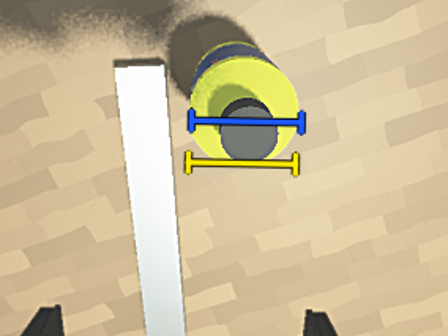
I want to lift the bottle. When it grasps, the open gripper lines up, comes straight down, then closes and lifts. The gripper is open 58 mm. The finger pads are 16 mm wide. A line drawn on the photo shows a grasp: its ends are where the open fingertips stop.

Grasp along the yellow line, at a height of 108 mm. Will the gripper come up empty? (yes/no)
yes
